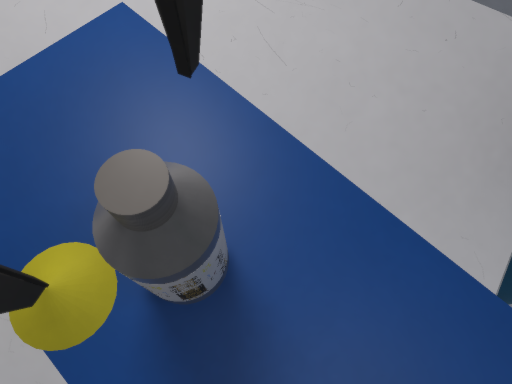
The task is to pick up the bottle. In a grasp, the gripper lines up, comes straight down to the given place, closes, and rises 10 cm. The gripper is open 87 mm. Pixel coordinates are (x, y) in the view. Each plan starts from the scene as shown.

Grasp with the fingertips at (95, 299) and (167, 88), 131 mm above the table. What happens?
The fingers miss it, and close on air.

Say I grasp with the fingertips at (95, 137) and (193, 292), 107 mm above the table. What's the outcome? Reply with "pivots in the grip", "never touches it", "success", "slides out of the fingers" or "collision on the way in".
success

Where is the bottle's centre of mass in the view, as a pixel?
(171, 238)

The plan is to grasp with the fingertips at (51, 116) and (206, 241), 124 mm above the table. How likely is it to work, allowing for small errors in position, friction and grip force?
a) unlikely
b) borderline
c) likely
c

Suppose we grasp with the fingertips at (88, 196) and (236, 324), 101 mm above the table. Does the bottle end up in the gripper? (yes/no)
no

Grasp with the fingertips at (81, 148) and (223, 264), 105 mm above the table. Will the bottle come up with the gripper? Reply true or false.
true
